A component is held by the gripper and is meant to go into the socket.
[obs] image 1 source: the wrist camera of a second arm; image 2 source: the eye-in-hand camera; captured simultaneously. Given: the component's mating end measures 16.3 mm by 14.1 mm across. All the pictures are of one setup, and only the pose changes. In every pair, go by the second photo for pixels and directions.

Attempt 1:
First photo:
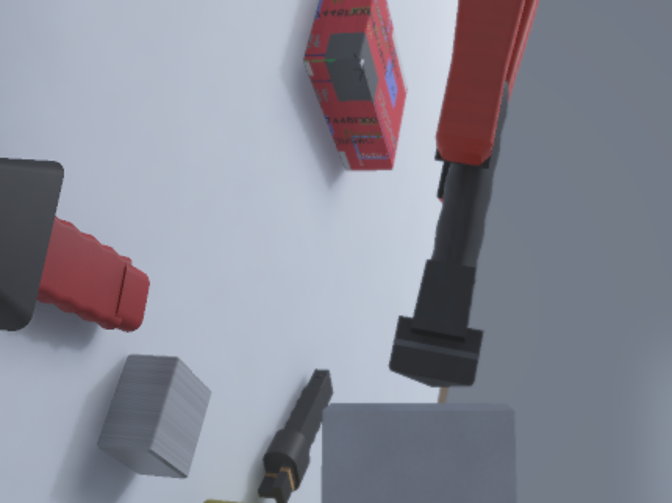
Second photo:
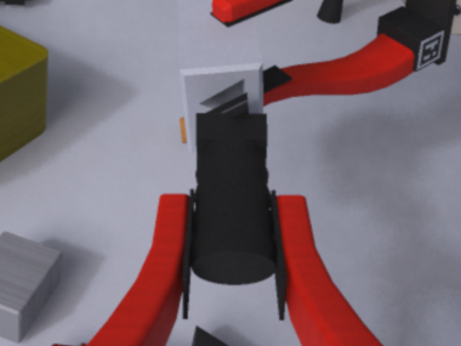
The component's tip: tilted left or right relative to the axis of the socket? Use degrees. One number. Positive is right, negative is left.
3.1
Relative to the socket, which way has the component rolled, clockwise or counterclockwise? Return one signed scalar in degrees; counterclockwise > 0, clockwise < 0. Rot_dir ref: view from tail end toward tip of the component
-4.1
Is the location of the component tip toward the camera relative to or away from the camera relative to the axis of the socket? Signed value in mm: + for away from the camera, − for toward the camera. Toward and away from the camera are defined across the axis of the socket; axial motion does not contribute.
2

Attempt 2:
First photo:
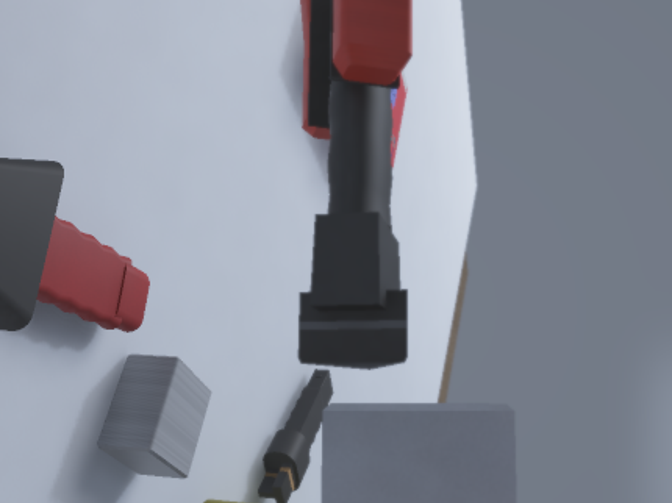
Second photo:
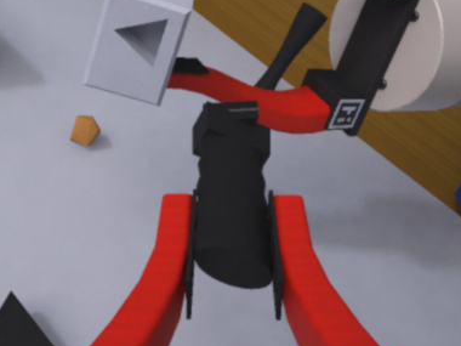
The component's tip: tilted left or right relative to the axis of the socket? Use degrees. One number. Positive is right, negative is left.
0.0
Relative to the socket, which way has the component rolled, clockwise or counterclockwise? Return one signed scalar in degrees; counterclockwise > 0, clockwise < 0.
-8.5
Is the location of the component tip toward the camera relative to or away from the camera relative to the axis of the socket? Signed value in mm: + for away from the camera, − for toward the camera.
19
